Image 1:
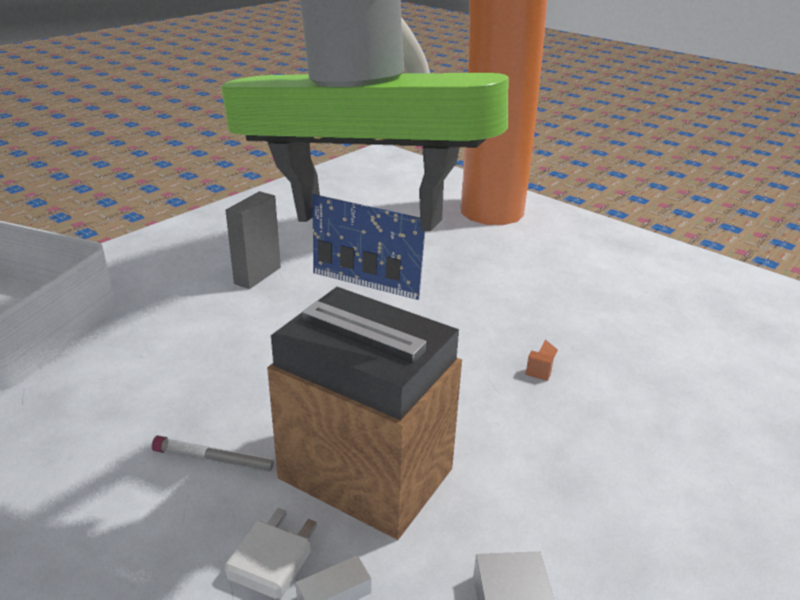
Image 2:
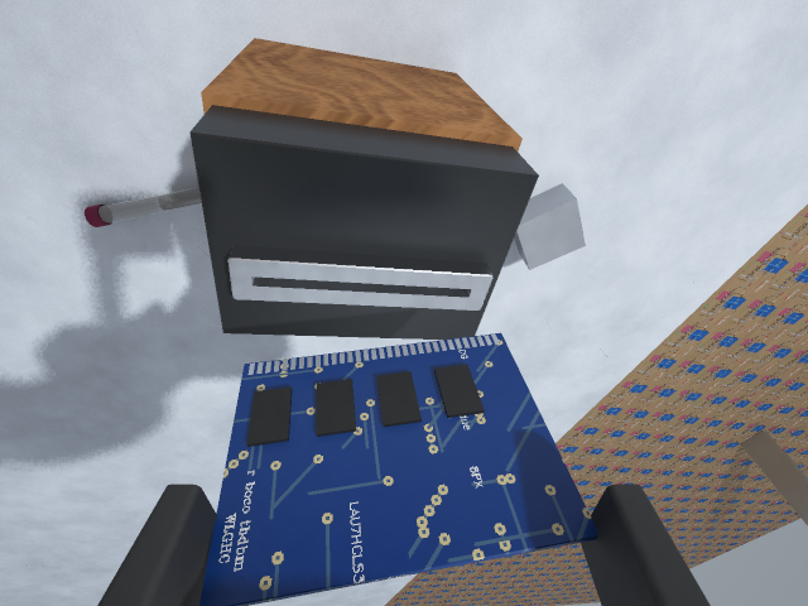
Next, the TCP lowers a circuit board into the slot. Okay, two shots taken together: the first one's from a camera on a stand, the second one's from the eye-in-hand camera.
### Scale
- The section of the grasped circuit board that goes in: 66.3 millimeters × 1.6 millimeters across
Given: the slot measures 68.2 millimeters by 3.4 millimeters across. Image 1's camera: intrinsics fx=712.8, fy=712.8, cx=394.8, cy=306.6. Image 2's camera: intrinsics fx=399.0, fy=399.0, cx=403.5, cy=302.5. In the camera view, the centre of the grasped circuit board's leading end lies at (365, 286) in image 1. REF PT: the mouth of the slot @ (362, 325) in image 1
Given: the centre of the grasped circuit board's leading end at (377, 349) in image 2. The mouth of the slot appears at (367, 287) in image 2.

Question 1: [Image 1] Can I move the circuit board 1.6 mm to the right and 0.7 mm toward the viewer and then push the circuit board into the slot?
Not yet. That move goes the wrong way. Turn the circuit board 10° clockwise, as seen from its back end. Move the circuit board 1.6 mm to the left and 0.7 mm toward the viewer. Then push it straight in.
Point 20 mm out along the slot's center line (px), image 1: (362, 297)
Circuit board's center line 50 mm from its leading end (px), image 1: (368, 207)
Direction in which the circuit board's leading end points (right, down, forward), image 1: [-0.06, 0.84, 0.54]
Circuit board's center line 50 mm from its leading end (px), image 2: (410, 570)
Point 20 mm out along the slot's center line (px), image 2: (371, 333)
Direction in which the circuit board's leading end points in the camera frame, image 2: [-0.16, -0.64, 0.75]
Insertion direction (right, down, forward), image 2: [-0.13, -0.65, 0.75]
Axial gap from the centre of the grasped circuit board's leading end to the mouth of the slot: 27.3 mm
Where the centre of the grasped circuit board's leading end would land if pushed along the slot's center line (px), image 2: (371, 284)
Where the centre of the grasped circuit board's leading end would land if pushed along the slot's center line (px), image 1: (365, 325)
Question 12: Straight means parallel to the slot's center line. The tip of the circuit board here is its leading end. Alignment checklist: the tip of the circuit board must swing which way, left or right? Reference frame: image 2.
right
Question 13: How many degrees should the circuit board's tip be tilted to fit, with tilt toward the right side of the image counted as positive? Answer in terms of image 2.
2°
